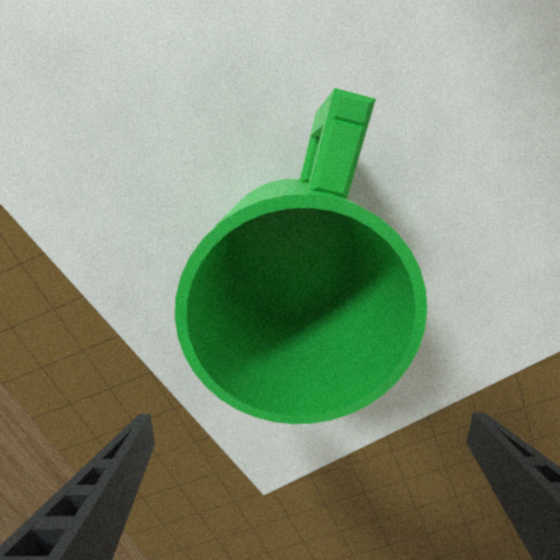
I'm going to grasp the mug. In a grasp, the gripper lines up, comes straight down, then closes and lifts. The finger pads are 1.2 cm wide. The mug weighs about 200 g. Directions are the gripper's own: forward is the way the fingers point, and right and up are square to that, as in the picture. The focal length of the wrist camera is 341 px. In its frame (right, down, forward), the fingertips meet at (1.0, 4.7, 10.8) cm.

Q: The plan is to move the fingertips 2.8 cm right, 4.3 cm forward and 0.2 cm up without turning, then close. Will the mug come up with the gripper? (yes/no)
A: no

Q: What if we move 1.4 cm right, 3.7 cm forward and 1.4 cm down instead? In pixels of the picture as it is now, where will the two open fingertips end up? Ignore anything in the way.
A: (220, 392) and (451, 391)

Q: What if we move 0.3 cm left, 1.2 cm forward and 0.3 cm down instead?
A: (158, 411) and (441, 410)
